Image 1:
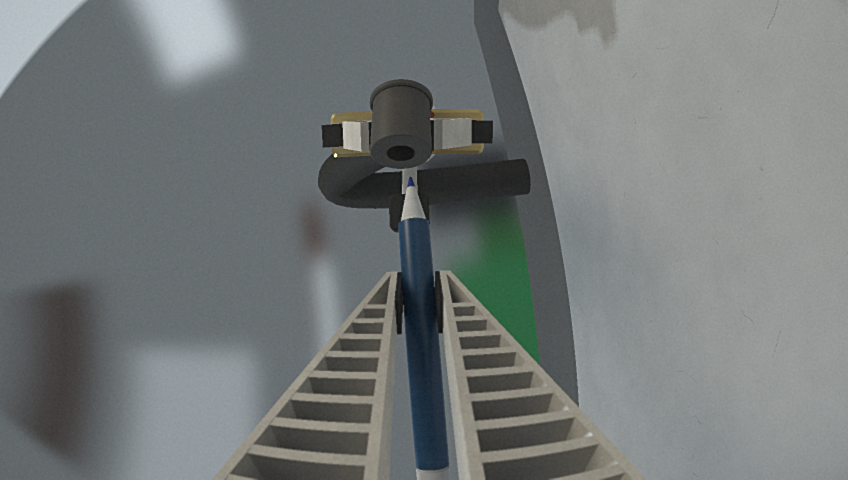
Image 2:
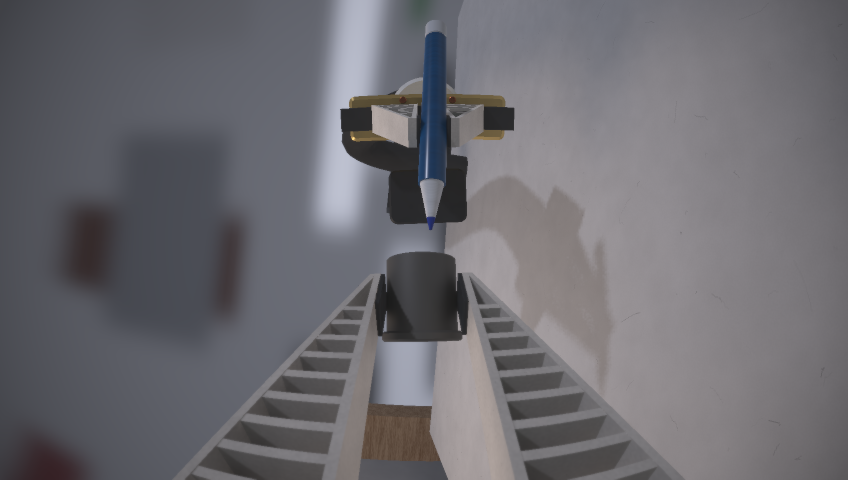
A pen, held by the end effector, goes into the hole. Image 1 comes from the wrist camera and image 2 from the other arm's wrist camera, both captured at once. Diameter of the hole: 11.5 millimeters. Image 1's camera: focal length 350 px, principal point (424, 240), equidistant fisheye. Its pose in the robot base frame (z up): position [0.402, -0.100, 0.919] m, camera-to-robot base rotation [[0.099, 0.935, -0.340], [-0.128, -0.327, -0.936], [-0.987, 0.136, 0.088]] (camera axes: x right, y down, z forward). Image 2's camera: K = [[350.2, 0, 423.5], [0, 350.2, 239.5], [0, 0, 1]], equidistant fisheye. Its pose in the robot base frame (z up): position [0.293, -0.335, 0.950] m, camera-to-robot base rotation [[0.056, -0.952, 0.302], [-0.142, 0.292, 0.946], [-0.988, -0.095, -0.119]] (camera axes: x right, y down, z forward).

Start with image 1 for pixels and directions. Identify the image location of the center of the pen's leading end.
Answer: (410, 177)

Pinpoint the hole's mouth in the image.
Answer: (400, 153)

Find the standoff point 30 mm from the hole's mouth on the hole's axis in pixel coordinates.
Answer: (400, 223)

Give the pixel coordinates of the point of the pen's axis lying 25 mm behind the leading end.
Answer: (414, 240)

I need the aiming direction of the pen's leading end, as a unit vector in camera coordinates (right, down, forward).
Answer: [-0.08, -0.94, 0.32]

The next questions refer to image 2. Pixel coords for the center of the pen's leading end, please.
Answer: (430, 229)

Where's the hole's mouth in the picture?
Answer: (421, 260)

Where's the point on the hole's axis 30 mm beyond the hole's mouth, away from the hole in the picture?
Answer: (420, 184)

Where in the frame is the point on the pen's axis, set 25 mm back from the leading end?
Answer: (432, 169)

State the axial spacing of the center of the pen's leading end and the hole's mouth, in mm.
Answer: 12 mm

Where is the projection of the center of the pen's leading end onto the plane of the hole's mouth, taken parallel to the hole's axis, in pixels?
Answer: (431, 260)

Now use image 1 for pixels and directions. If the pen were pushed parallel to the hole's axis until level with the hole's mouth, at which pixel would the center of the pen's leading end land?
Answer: (410, 151)

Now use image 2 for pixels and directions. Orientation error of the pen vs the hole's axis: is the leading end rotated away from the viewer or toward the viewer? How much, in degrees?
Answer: Away, 1 degree

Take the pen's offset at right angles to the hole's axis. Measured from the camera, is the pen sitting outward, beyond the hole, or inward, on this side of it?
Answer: Outward

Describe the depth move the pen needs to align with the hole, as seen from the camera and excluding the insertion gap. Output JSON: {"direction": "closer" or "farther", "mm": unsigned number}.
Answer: {"direction": "closer", "mm": 1}

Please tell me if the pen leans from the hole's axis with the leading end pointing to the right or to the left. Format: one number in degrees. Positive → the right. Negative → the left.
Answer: -3

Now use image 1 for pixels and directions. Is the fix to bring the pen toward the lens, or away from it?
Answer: Away from the lens, 1 mm.

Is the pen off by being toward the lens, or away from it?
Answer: Toward the lens, 1 mm.
